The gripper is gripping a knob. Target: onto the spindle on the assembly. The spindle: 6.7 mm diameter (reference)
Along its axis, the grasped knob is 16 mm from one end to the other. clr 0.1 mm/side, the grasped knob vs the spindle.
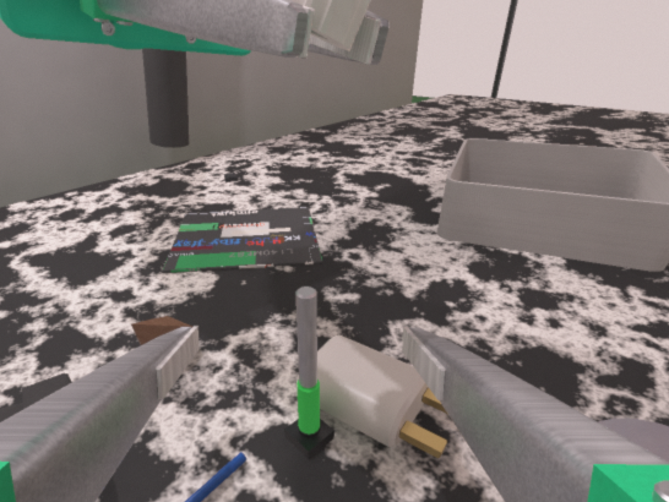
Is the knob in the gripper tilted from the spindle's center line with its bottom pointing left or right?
Left

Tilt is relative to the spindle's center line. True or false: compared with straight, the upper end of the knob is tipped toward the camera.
False

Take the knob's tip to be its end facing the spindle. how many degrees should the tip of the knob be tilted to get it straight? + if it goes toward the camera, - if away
-6°

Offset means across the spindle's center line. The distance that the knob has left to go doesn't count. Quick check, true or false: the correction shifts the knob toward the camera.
True

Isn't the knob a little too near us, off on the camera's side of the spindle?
No

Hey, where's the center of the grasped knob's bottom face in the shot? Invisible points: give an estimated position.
(313, 32)

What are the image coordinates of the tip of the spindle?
(306, 291)

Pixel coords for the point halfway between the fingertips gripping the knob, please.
(343, 39)

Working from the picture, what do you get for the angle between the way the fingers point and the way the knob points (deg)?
91

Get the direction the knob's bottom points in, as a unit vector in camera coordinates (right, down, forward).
[-0.39, 0.81, 0.44]

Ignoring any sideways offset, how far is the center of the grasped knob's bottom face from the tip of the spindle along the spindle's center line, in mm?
69.4 mm

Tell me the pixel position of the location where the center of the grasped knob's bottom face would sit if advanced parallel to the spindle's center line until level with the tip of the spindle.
(315, 286)

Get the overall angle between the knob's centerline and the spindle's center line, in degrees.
25
